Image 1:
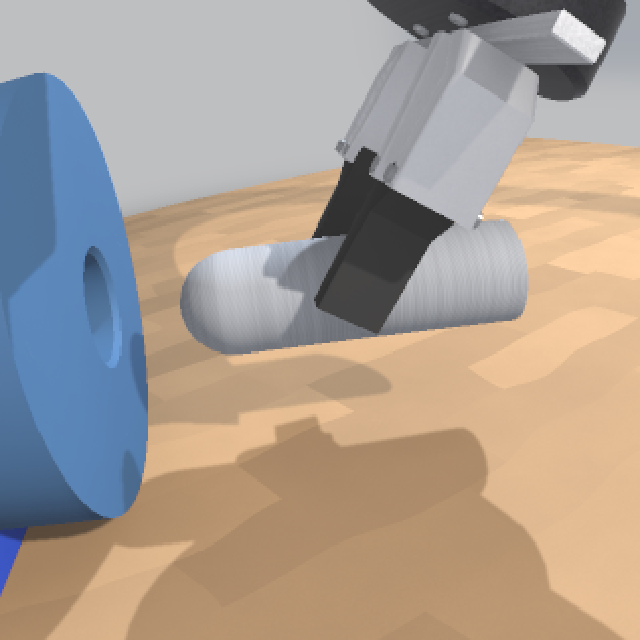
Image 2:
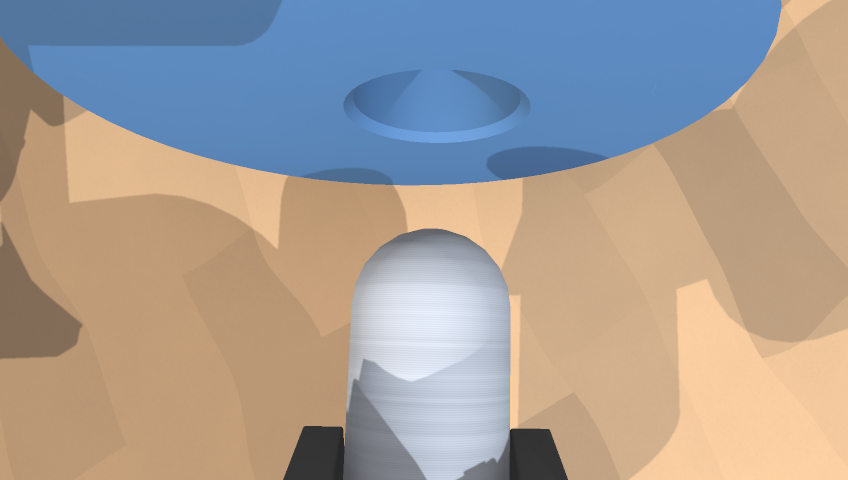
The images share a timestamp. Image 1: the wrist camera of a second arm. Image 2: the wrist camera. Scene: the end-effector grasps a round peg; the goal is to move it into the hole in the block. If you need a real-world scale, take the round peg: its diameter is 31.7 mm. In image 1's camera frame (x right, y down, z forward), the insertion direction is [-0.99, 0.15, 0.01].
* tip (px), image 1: (182, 309)
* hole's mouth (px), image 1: (103, 306)
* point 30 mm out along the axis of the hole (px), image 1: (199, 289)
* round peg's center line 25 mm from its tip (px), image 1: (264, 297)
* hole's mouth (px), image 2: (436, 111)
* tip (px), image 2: (432, 231)
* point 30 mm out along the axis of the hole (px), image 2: (435, 257)
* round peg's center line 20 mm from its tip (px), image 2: (430, 329)
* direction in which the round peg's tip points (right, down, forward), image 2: [0.03, -0.99, 0.16]
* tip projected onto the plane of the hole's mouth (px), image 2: (434, 120)
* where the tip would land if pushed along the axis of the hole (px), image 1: (107, 322)
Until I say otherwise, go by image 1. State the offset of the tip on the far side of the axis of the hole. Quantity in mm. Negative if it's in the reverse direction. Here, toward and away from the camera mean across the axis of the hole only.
1
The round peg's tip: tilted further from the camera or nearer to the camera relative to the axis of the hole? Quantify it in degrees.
1° further
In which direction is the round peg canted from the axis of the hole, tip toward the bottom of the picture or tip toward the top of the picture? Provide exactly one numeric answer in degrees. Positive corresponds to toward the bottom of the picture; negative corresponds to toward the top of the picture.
-1
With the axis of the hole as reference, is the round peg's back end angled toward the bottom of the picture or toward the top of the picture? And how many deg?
1° down
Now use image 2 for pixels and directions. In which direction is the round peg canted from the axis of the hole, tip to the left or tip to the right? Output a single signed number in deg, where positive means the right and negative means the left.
1
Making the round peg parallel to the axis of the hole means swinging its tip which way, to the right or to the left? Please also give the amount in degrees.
1° left
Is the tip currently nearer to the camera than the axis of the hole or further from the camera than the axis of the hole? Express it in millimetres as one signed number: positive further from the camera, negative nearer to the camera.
5
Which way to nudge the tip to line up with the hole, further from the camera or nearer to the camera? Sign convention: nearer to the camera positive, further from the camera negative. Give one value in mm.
5
